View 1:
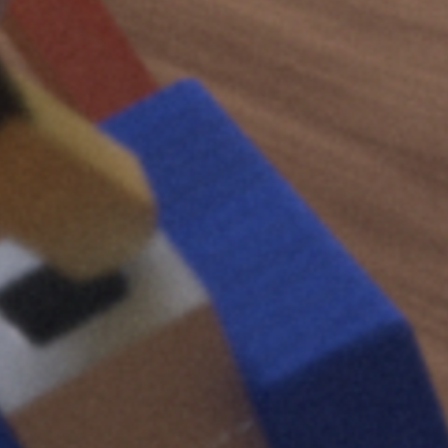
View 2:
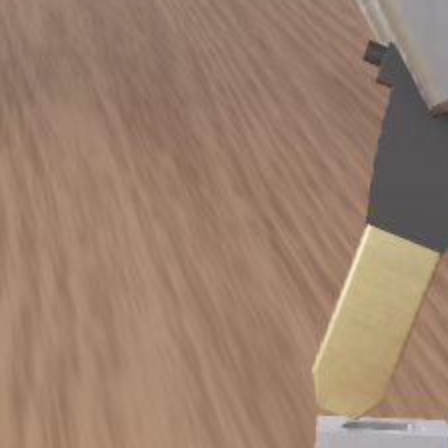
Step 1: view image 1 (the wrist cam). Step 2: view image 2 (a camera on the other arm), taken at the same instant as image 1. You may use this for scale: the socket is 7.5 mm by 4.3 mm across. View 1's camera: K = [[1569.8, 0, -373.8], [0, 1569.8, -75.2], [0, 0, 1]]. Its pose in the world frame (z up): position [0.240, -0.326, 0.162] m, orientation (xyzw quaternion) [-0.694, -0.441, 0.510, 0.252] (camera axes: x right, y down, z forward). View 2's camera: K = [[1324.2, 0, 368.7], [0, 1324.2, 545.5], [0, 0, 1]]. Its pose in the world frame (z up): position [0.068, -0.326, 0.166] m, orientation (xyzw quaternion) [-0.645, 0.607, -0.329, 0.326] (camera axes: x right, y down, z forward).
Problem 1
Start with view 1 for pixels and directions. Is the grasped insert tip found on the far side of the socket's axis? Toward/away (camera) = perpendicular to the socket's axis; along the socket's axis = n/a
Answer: Yes

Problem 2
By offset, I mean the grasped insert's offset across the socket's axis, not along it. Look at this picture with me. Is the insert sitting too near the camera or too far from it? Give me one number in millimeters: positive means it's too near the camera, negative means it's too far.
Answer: -0.7 mm

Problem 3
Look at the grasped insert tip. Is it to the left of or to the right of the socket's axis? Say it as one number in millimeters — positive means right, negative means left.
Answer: 4.1

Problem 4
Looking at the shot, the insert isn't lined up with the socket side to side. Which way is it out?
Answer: Right

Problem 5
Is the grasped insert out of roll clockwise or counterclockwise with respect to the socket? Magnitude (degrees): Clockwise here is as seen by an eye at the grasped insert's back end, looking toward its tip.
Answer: 0°

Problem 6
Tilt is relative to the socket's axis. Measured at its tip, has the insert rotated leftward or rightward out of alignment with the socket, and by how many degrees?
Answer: Rightward, 19°
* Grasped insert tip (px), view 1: (127, 239)
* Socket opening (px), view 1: (62, 291)
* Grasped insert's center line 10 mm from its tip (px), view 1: (24, 174)
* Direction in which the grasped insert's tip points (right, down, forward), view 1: [0.68, 0.43, 0.59]
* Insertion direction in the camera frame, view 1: [0.43, 0.63, 0.65]
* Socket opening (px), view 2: (382, 425)
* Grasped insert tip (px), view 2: (336, 411)
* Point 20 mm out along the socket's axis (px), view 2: (393, 196)
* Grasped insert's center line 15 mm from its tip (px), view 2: (398, 252)
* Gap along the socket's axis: 1.1 mm
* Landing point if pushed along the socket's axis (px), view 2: (336, 423)
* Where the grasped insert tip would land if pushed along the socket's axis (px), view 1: (131, 250)
